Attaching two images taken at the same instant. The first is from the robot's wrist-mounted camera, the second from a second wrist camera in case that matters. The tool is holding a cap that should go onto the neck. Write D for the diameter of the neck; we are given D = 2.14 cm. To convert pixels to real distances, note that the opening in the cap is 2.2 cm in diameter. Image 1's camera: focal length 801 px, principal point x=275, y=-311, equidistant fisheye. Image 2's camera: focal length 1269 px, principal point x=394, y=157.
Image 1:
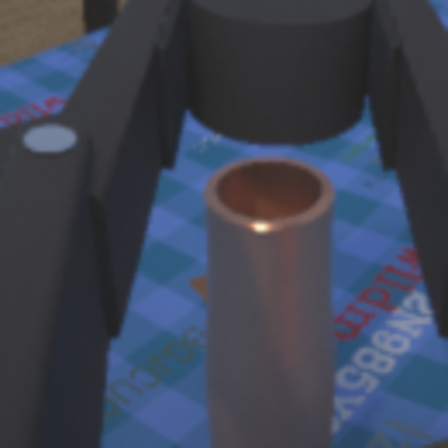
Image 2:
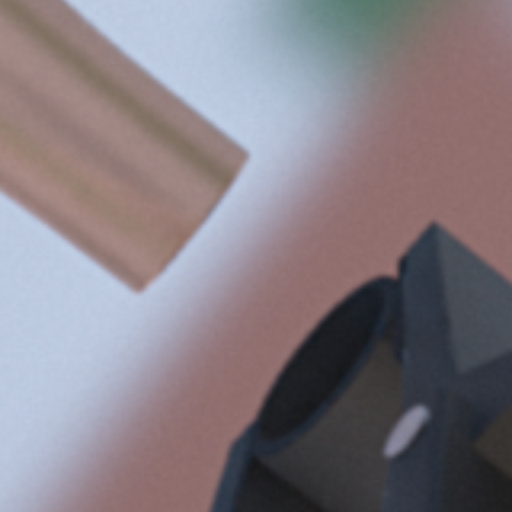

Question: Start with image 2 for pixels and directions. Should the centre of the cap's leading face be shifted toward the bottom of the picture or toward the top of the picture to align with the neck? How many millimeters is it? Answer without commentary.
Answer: up, 4 mm
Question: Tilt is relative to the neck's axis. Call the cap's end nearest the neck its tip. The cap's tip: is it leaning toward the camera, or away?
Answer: toward
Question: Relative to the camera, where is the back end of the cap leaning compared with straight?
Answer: Away from the camera
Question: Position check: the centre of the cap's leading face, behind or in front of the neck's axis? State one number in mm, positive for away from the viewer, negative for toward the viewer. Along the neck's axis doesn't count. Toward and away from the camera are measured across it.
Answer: -7
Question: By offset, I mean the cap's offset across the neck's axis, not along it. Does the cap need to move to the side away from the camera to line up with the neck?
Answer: Yes
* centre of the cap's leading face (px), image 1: x=275, y=106
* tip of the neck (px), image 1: x=269, y=188
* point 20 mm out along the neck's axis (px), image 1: x=268, y=87
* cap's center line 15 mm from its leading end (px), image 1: x=279, y=13
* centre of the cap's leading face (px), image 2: x=321, y=361
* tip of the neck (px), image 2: x=194, y=223
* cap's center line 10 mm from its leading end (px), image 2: x=385, y=412
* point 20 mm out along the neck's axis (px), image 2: x=325, y=325
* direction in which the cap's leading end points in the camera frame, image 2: [-0.74, -0.63, -0.23]
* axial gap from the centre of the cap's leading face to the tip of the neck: 21 mm
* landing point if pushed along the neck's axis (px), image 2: x=178, y=251
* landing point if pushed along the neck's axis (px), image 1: x=275, y=214
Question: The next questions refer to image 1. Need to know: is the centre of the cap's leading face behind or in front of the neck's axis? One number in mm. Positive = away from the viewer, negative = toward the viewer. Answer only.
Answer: -7
